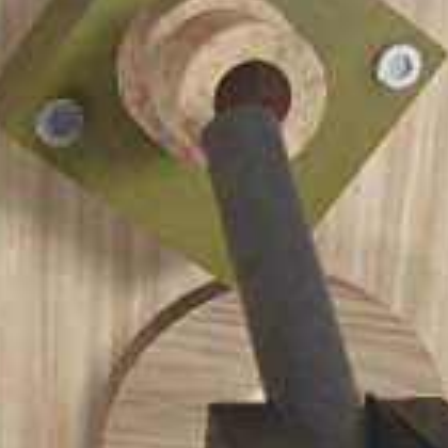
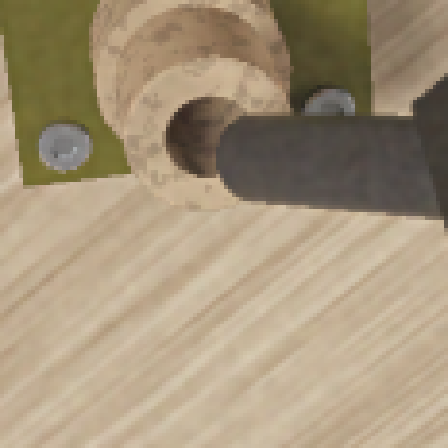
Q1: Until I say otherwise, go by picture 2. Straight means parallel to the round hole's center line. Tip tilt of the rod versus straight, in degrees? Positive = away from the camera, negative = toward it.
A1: +16°

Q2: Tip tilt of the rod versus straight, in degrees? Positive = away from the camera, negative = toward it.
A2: +16°

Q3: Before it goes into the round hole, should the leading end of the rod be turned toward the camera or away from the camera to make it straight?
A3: toward

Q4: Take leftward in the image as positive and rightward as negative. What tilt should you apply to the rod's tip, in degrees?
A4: -30°

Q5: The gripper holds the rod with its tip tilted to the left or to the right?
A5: The tip is tilted to the left.

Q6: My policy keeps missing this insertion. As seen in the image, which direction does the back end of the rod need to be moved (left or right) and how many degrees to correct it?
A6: Left, 30 degrees

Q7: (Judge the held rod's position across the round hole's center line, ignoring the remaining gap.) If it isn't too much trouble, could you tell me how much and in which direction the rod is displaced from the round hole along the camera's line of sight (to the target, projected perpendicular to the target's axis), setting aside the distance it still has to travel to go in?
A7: 1.2 mm away from the camera

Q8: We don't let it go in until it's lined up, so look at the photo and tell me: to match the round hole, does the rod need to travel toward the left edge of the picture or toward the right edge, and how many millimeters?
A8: Toward the left edge, 3.7 mm

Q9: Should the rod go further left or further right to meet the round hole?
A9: left
